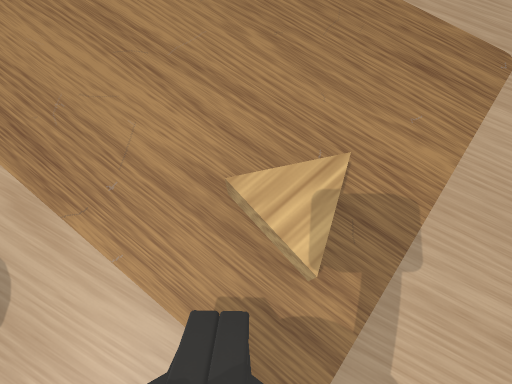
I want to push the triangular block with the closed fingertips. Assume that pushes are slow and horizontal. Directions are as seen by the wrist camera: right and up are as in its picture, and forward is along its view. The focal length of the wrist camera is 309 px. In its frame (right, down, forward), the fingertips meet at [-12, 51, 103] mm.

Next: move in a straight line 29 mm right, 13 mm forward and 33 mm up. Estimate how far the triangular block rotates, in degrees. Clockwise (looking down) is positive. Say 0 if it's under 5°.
-30
